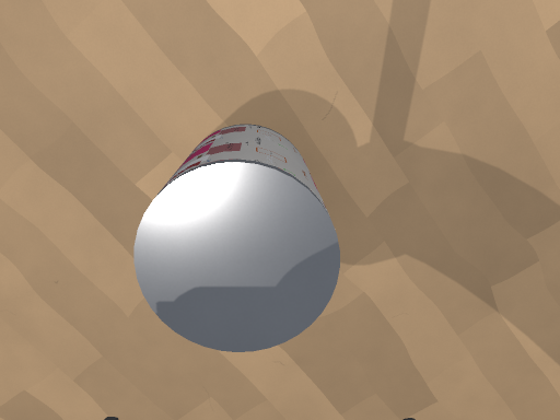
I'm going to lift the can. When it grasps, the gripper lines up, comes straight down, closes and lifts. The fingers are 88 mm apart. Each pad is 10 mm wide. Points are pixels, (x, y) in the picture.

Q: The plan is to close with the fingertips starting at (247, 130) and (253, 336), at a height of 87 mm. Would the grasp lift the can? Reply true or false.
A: true
